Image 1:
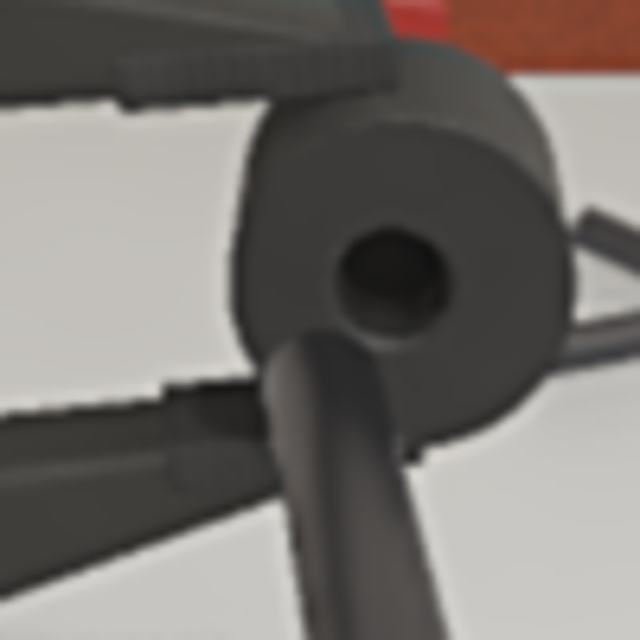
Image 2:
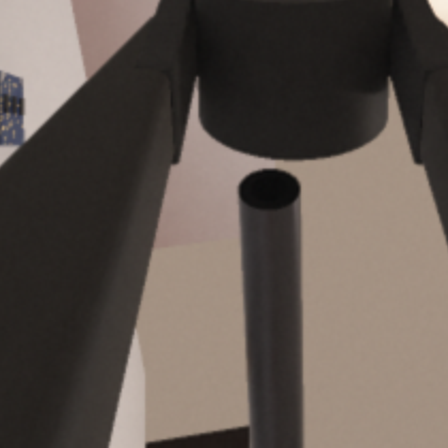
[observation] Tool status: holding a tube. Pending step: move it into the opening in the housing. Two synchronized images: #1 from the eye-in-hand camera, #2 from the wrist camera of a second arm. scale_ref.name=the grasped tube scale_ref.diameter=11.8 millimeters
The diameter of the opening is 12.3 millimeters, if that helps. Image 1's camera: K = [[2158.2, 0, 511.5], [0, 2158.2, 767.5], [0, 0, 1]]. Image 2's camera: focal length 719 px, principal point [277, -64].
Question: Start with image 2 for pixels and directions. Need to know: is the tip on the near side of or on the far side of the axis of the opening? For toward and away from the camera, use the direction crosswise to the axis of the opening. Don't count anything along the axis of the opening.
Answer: near side
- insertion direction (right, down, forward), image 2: [0.00, -0.97, -0.23]
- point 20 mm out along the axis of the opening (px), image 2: [296, 206]
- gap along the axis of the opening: 11.4 mm
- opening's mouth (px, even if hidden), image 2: [296, 113]
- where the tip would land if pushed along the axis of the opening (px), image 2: [268, 132]
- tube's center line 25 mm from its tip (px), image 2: [272, 293]
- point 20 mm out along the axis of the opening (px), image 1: [393, 368]
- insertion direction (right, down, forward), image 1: [-0.05, -0.57, 0.82]
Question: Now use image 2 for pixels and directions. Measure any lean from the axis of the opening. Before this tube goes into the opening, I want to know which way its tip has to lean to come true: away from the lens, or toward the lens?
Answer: Away from the lens
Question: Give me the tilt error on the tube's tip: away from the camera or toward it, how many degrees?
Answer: Toward the camera, 6°
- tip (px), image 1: [323, 384]
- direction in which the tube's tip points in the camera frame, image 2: [-0.02, -0.94, -0.33]
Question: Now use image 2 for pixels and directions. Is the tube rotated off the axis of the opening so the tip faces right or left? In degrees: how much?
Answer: 1° left
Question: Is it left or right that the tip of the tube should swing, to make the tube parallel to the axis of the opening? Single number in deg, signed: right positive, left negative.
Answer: 1
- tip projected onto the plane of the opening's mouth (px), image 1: [326, 338]
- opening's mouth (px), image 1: [391, 287]
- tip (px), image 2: [269, 188]
